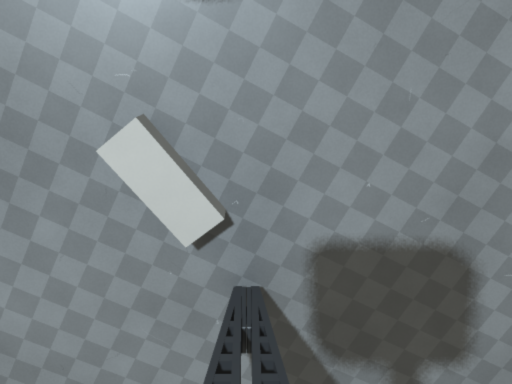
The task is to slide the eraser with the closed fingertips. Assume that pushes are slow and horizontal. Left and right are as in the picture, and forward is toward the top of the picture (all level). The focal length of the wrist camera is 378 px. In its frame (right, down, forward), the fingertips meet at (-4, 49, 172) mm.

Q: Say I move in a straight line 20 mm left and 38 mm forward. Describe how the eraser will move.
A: It slides along with almost no turn.
